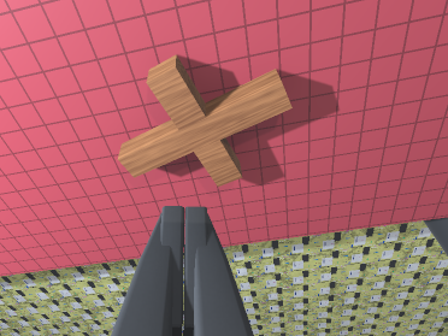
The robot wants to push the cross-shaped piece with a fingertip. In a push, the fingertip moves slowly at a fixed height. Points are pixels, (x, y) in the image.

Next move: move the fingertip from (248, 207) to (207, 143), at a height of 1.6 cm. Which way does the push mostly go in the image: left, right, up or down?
up

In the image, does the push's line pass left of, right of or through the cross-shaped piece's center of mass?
Through it

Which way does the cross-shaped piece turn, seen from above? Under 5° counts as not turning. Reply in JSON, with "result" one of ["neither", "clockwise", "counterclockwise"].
{"result": "neither"}
